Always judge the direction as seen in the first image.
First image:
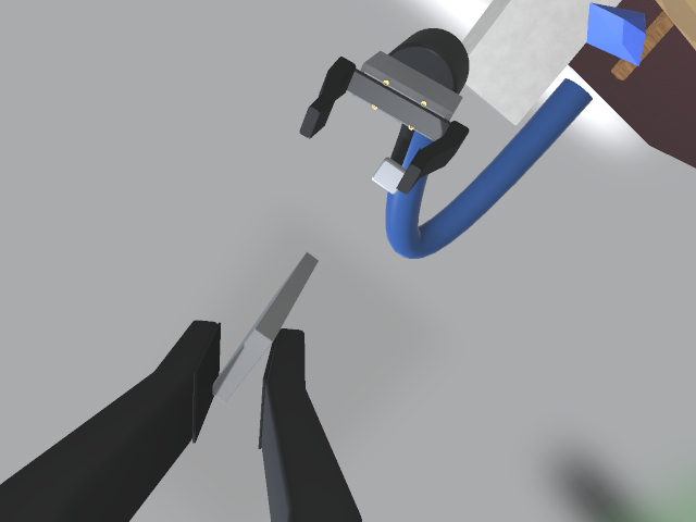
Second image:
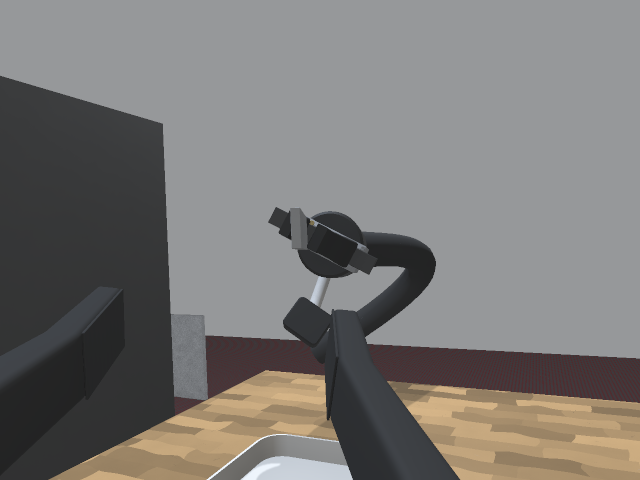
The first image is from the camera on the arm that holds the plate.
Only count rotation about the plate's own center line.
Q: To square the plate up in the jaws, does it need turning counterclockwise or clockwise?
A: counterclockwise
